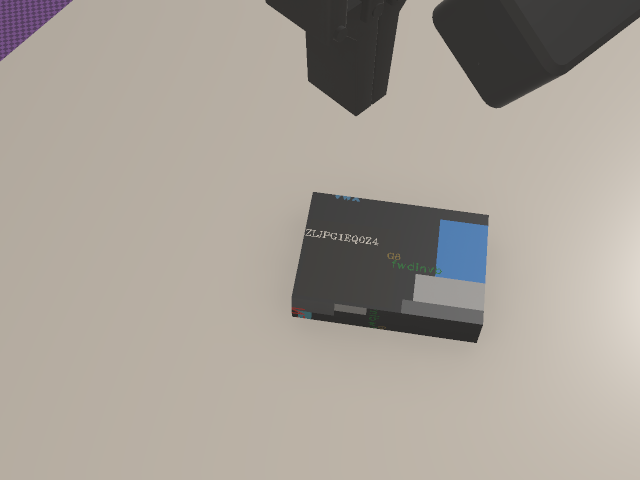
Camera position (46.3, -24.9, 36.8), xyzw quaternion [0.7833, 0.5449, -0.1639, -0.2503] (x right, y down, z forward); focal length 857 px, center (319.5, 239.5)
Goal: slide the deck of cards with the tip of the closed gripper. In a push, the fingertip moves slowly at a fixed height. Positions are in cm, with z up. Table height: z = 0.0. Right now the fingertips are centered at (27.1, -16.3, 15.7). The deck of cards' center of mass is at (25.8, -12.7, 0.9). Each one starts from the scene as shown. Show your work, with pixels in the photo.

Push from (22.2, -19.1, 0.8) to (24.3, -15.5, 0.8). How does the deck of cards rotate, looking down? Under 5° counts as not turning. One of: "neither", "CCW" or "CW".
Center of mass: (392, 264)
Path: (247, 246) to (328, 257)
The line of the push goes through the center of mass.
That leaves almost no lever to turn it.
Answer: neither

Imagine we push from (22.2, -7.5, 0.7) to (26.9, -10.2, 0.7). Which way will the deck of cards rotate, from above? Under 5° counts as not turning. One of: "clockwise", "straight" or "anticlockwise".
Center of mass: (392, 264)
Path: (452, 187) to (446, 270)
Looking along the push, its line passes 2.7 cm left of the center of mass.
Pushing on the left turns it clockwise.
Answer: clockwise
